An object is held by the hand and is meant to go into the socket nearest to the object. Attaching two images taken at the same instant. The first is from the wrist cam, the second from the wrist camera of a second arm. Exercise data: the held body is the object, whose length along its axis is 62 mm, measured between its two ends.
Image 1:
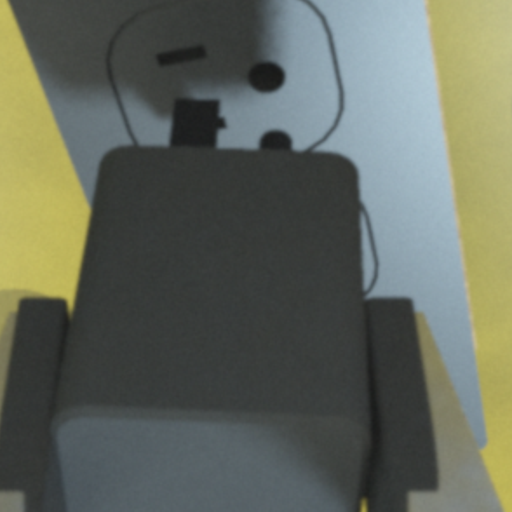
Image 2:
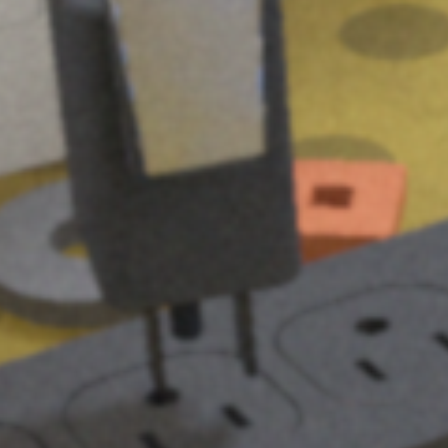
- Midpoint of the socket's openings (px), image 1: (226, 85)
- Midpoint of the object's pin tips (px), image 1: (234, 139)
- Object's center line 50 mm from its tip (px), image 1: (215, 413)
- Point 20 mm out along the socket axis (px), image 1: (227, 171)
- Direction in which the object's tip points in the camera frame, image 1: [0.05, -0.70, 0.72]
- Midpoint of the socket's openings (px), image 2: (179, 414)
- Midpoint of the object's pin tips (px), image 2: (195, 356)
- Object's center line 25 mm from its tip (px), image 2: (179, 199)
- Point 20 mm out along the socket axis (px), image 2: (161, 289)
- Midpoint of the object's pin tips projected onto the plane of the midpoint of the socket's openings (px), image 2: (202, 405)
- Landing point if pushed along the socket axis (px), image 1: (233, 105)
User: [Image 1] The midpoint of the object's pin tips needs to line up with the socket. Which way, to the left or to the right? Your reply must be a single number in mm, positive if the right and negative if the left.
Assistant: -1.0
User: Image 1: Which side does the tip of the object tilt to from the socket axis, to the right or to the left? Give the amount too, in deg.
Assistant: Right, 3°
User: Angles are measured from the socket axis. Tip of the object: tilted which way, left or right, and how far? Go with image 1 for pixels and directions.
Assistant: 3° to the right
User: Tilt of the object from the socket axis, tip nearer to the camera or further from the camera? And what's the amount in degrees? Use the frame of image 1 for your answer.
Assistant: Nearer, 1°
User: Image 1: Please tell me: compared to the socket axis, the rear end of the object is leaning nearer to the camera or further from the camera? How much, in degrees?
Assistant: Further, 1°
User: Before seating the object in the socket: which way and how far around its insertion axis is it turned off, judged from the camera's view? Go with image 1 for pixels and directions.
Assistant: clockwise 13°
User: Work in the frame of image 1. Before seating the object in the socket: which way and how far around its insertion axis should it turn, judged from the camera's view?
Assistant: counterclockwise 13°
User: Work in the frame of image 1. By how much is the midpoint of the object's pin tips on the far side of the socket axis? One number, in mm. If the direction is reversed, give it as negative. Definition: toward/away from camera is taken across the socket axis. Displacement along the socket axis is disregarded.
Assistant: 3.6
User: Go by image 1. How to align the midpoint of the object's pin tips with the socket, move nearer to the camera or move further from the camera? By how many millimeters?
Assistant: Nearer, 3.6 mm
